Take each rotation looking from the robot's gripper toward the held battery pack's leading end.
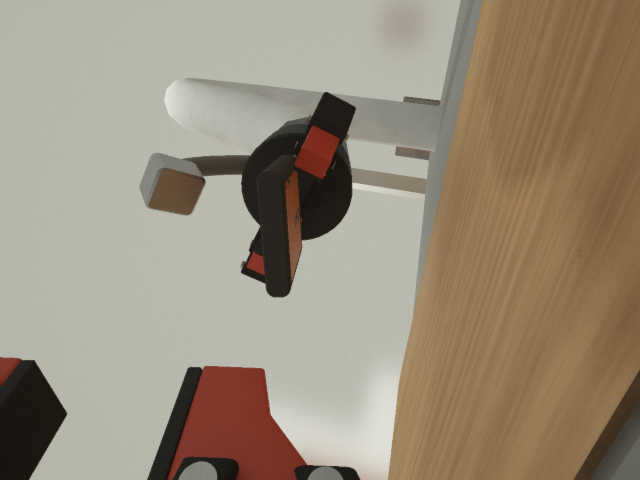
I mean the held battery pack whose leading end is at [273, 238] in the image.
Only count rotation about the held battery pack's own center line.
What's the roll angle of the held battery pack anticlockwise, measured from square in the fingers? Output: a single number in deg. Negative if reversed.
-28
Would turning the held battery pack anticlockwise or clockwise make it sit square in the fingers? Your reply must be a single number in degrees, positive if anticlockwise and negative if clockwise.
28
